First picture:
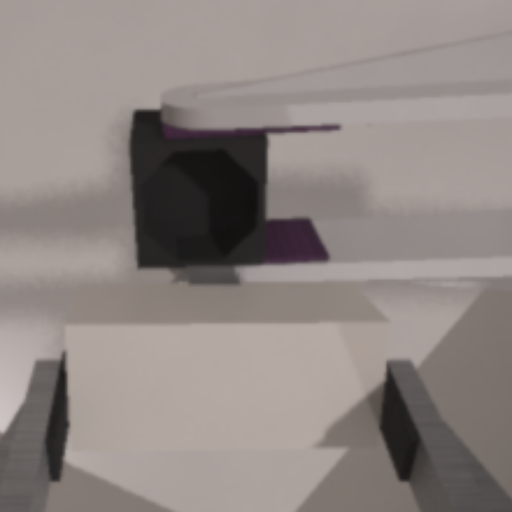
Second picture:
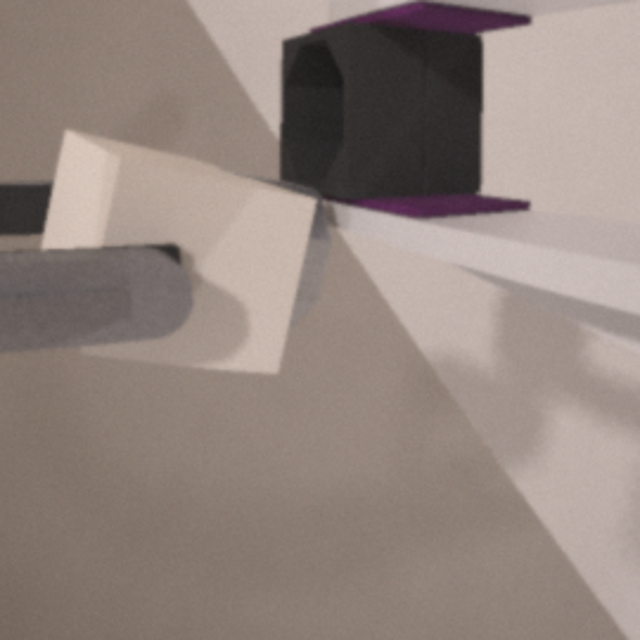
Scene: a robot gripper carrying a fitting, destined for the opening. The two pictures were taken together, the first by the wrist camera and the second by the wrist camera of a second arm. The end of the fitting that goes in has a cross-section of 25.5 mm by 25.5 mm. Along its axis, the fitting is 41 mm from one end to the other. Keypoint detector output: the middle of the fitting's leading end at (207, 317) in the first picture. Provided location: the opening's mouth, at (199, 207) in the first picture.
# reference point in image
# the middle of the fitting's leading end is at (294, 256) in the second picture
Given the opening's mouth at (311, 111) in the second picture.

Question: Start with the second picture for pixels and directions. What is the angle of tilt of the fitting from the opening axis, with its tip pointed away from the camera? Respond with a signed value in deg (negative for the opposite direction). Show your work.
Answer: If it were straight, the fitting would be seen about 67° from end-on
It's seen about 63° from end-on
Its rear end leans 67 - 63 = 4° nearer to the camera, so its tip points further from the camera
Answer: 4
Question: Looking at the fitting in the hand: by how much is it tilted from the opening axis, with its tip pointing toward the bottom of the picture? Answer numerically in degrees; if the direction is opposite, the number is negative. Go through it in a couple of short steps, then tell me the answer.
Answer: Tip at (294, 256)
30 mm back along its center line: (134, 229)
If it were straight, that would be at (130, 264)
The difference has a component of 35.9 px toward the top of the picture
At about 5.98 px/mm, that's 35.9 / 5.98 = 6.0 mm
Its rear end leans asin(6.0 / 30) = 12° that way, so its tip points toward the bottom of the picture
Answer: 12
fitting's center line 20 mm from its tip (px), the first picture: (215, 347)
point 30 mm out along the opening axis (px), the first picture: (206, 267)
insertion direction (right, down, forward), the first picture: [0.00, -0.51, 0.86]
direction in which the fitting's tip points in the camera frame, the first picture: [-0.03, -0.33, 0.94]
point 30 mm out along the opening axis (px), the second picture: (149, 107)
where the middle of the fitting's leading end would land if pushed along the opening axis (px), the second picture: (311, 255)
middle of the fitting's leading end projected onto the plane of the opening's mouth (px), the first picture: (206, 310)
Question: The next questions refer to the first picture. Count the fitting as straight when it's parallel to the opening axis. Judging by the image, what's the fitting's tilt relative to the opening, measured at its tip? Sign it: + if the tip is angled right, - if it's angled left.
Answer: -3°
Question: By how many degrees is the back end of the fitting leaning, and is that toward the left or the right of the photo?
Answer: 3°, toward the right.
